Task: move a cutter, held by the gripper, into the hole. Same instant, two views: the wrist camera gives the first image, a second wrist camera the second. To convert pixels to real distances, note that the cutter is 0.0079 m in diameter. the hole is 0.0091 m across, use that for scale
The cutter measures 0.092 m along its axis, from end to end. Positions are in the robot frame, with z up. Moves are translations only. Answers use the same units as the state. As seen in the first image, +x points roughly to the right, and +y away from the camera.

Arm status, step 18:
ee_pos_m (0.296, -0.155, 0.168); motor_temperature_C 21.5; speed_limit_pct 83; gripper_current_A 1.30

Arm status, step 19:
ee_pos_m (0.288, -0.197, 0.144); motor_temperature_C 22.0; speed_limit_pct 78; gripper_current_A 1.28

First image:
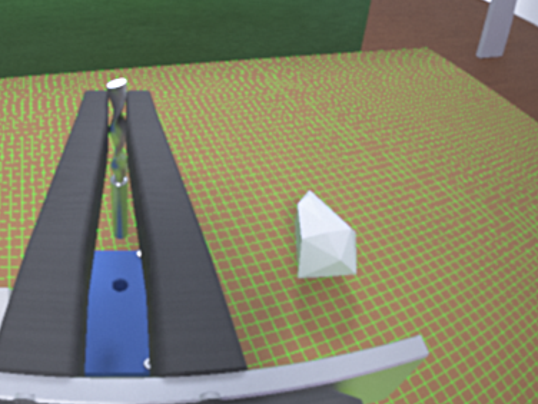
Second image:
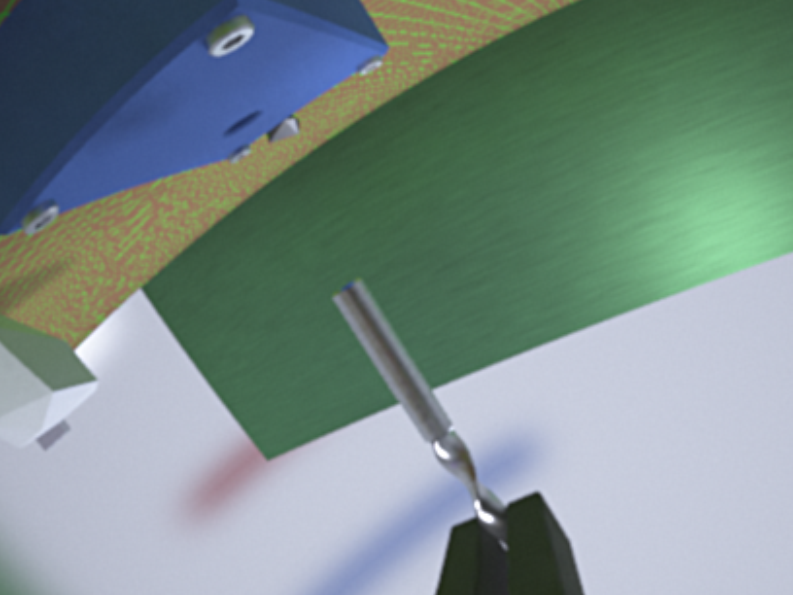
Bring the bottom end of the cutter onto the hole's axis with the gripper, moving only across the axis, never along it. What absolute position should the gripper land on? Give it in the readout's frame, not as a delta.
(0.288, -0.198, 0.144)
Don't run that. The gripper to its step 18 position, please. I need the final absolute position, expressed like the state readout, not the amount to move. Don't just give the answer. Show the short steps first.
Now at (0.288, -0.197, 0.144)
Move by (0.008, 0.042, 0.024)
x: 0.288 + 0.008 = 0.296
y: -0.197 + 0.042 = -0.155
z: 0.144 + 0.024 = 0.168
Answer: (0.296, -0.155, 0.168)
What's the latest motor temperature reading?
22.0 C
